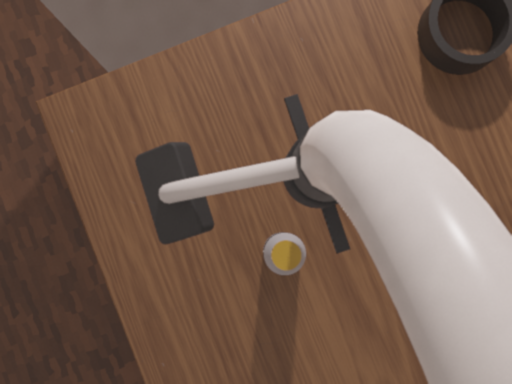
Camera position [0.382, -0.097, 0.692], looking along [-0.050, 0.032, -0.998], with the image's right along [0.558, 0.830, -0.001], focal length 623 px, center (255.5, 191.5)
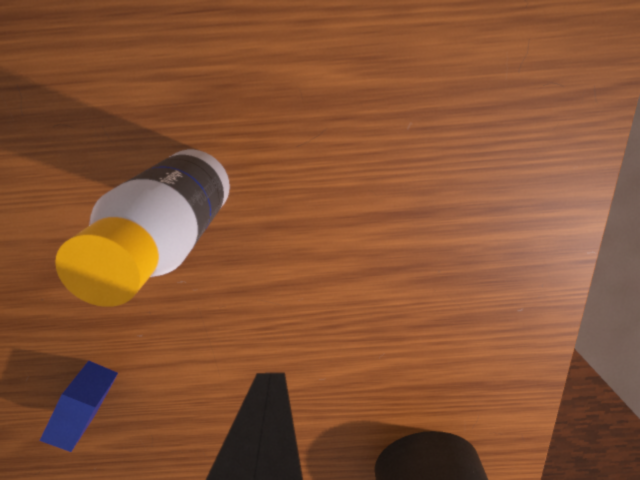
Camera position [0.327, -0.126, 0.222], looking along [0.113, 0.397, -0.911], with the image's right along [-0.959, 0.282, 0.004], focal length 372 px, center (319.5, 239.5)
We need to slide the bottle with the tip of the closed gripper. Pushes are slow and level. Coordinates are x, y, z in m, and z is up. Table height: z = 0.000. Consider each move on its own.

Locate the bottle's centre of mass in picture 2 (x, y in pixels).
[165, 210]

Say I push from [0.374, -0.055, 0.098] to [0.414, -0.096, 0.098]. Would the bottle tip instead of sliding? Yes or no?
Yes

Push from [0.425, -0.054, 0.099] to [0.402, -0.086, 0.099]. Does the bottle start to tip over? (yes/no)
yes
